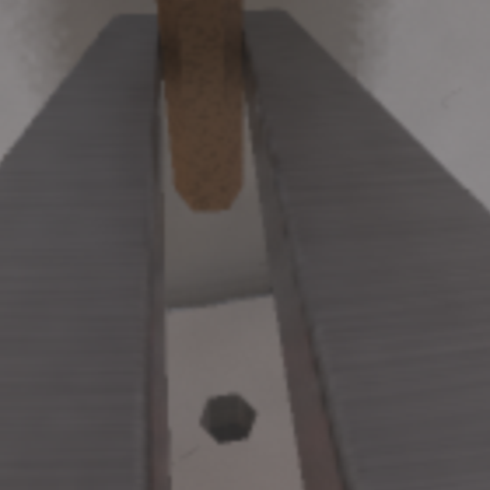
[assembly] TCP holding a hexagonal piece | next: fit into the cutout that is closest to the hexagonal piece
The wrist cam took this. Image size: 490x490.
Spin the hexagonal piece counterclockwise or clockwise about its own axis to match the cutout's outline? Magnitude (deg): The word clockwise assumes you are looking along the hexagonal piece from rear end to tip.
counterclockwise, 7°
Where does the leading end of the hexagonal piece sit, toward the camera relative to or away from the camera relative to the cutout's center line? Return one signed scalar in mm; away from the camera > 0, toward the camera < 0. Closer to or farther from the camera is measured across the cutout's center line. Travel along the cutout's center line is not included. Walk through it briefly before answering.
Tip at [209, 186], cutout at [228, 418]
Gap along the axis ≈ 62.6 mm
Pushed straight in, it lands at [216, 372]
Its miss has a component of 46.3 px away from the camera
Scale that way ≈ 4.76 px/mm
Offset = 46.3 / 4.76 = 9.7 mm
Answer: +9.7
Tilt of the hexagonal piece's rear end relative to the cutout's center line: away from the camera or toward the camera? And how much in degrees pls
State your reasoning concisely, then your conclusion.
Tip at [209, 186]
30 mm back along its center line: [201, 35]
If it were straight, that would be at [204, 36]
The difference has a component of 0.7 px away from the camera
At about 6.23 px/mm, that's 0.7 / 6.23 = 0.1 mm
Its rear end leans asin(0.1 / 30) = 0° that way
Answer: 0°
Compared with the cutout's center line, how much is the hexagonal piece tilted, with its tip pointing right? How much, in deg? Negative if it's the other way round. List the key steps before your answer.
Tip at [209, 186]
30 mm back along its center line: [201, 35]
If it were straight, that would be at [204, 36]
The difference has a component of 3.7 px left
At about 8.65 px/mm, that's 3.7 / 8.65 = 0.4 mm
Its rear end leans asin(0.4 / 30) = 1° that way, so its tip points right
Answer: +1
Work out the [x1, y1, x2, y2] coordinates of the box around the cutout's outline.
[199, 393, 256, 443]
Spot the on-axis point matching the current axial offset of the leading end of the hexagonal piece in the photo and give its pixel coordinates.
[223, 245]
